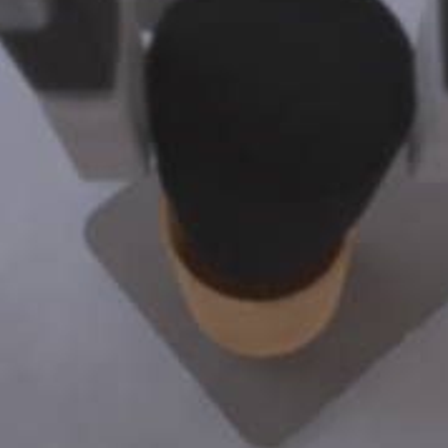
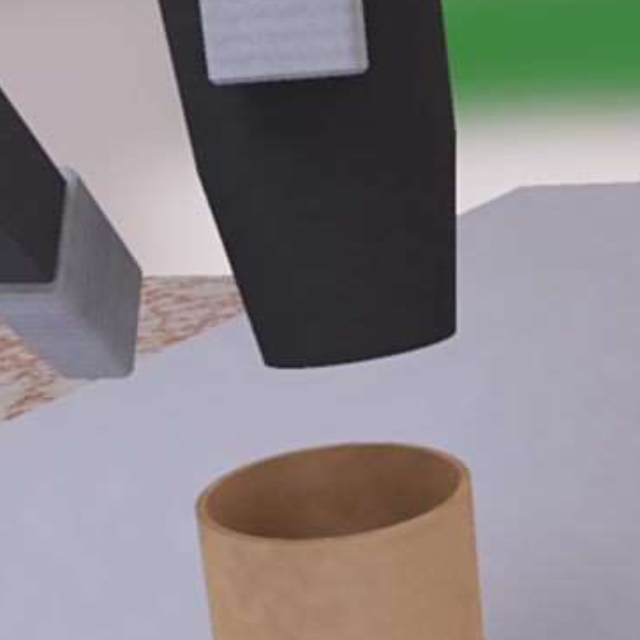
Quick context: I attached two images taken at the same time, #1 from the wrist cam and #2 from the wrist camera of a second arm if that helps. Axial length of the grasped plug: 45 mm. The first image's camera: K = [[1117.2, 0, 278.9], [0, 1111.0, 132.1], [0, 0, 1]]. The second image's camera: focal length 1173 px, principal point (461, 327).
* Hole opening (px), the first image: (258, 211)
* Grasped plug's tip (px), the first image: (257, 211)
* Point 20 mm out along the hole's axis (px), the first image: (255, 175)
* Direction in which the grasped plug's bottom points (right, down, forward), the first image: [-0.08, 0.41, 0.91]
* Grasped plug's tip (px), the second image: (360, 346)
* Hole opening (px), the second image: (334, 487)
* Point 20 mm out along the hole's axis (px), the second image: (316, 324)
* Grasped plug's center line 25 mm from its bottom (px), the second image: (323, 130)
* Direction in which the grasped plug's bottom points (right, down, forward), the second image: [0.15, 0.98, 0.15]
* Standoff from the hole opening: 17 mm
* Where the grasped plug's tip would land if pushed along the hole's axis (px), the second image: (374, 484)
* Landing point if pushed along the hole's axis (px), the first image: (259, 239)
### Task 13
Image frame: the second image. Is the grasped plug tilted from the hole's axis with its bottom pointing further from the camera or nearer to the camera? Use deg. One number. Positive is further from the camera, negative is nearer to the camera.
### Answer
-5.3
